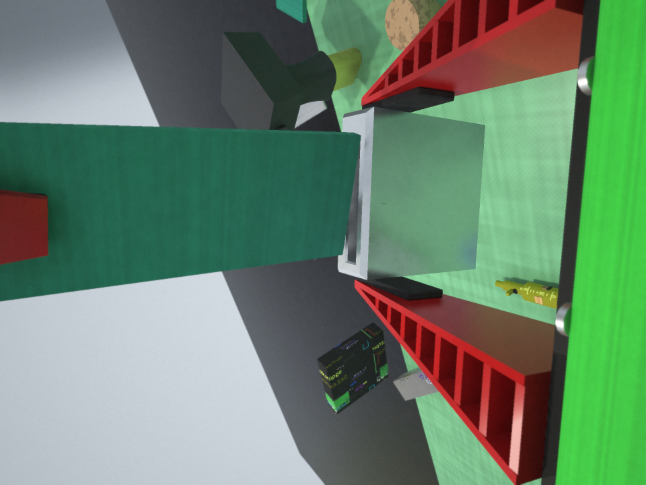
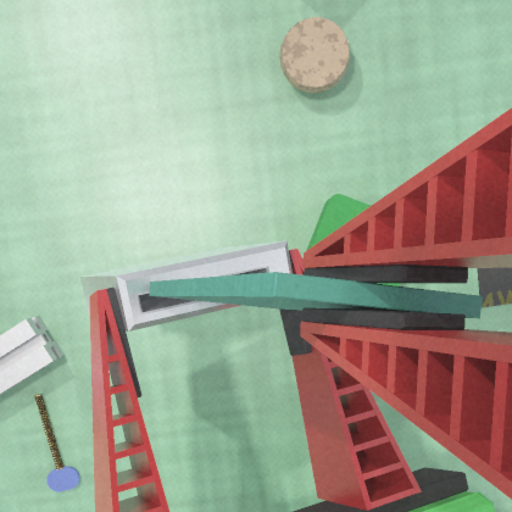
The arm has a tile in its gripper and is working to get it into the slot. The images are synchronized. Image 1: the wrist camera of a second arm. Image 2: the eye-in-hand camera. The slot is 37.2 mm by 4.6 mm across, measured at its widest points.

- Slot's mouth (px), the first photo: (352, 200)
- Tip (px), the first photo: (348, 196)
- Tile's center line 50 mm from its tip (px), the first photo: (172, 206)
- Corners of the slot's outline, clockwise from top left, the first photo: (350, 138), (359, 136), (354, 263), (346, 261)
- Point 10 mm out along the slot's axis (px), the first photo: (324, 200)
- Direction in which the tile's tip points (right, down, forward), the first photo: [0.86, -0.10, 0.50]
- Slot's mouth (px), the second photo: (206, 289)
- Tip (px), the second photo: (216, 295)
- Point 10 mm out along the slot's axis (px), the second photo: (219, 289)
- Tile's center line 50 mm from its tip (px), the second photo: (283, 295)
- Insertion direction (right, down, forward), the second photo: [-0.37, -0.14, 0.92]
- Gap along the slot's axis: 2.9 mm
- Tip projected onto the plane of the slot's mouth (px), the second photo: (212, 295)
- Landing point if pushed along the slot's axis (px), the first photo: (356, 196)
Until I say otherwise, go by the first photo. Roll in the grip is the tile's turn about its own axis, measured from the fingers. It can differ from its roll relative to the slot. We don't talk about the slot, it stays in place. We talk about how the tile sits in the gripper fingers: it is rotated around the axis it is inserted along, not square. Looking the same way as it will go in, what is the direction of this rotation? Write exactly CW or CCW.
CW
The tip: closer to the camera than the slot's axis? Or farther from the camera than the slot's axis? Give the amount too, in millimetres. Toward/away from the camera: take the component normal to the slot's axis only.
Closer, 1.9 mm
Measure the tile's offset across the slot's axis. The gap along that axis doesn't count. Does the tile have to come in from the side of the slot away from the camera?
No
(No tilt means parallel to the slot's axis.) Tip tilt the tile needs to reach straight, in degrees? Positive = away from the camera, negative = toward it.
+1.8°
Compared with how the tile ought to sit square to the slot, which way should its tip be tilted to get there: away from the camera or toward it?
Away from the camera
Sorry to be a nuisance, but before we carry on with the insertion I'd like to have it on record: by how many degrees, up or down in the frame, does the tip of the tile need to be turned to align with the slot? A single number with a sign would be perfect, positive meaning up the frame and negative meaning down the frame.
-4.0°
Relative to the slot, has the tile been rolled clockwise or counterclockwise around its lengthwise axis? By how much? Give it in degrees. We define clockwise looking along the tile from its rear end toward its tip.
Clockwise, 17.4°
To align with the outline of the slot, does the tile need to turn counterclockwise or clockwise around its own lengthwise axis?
Counterclockwise
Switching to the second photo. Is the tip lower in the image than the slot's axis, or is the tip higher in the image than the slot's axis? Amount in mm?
Lower, 1.5 mm
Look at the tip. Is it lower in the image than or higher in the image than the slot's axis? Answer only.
Lower
